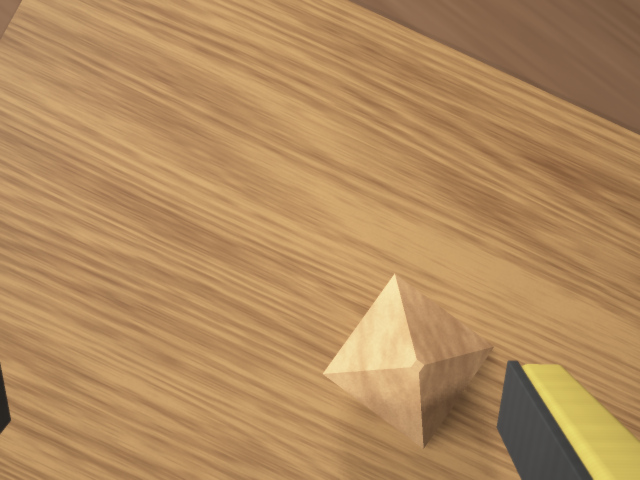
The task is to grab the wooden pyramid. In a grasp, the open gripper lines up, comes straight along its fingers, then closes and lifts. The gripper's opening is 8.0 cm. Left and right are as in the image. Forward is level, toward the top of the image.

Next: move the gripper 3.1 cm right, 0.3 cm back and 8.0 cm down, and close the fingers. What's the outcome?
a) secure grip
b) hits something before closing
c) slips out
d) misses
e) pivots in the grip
c

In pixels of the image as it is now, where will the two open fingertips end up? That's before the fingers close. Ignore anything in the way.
(250, 349) and (511, 354)

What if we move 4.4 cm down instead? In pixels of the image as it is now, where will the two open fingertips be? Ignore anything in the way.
(103, 354) and (438, 360)

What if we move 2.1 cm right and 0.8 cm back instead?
(136, 435) and (629, 443)

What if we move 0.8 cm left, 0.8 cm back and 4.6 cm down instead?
(75, 385) and (405, 391)
